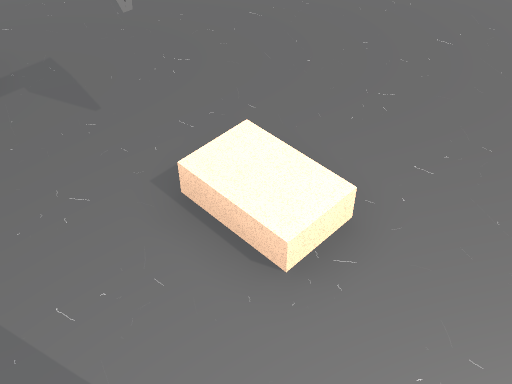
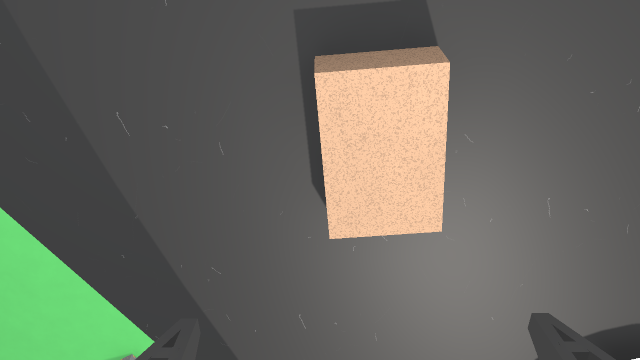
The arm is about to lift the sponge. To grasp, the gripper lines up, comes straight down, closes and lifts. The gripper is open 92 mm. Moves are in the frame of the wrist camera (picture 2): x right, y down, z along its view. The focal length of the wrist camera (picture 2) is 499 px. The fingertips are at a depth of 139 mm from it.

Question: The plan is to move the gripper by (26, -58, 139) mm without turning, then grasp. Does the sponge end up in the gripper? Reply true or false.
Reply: true

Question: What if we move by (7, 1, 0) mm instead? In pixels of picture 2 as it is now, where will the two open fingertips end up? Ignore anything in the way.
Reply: (223, 330) and (554, 325)

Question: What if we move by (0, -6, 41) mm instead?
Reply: (226, 276) and (481, 271)
